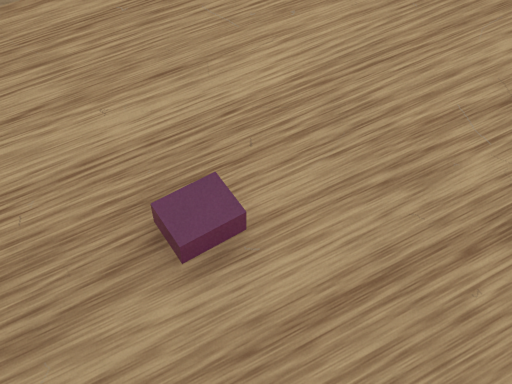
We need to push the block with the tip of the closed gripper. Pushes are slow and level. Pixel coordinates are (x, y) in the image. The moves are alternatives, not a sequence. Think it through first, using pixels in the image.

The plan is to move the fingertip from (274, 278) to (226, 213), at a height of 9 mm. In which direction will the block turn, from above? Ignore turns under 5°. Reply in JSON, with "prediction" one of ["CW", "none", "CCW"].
Center of mass: (199, 216)
Looking along the push, its line passes 10 mm right of the center of mass.
Pushing on the right turns it counterclockwise.
Answer: {"prediction": "CCW"}

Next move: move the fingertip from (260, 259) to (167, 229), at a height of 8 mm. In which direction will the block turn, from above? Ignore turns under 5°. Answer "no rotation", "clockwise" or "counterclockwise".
Center of mass: (199, 216)
Looking along the push, its line passes 11 mm left of the center of mass.
Pushing on the left turns it clockwise.
Answer: clockwise
